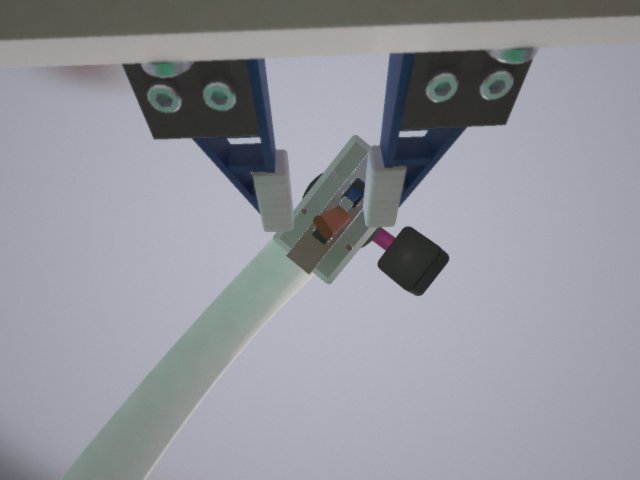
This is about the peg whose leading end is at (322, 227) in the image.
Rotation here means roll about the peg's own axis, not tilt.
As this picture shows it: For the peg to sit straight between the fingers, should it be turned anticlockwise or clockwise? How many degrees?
Anticlockwise, 17 deg

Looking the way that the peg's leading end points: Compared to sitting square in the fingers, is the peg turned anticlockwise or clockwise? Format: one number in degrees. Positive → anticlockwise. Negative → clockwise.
17

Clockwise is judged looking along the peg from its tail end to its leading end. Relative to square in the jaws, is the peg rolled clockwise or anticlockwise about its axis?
Anticlockwise

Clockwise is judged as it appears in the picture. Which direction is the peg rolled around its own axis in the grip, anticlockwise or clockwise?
Clockwise
